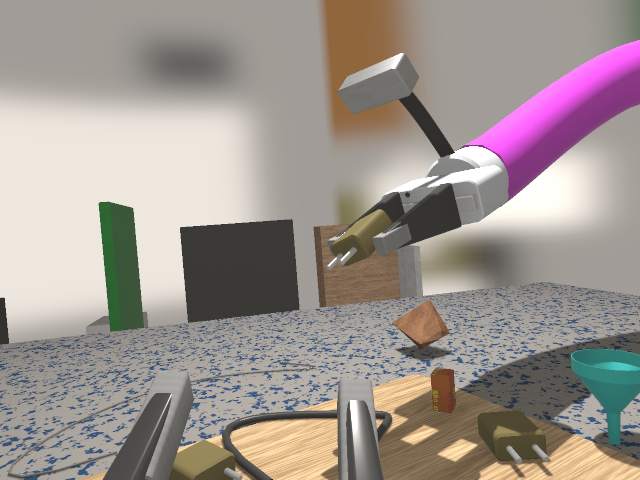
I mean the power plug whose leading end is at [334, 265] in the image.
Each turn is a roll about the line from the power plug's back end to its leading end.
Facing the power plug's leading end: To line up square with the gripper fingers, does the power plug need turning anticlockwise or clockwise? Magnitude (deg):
Clockwise, 16.9°
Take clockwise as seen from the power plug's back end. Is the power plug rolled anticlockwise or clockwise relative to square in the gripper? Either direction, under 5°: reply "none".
Clockwise
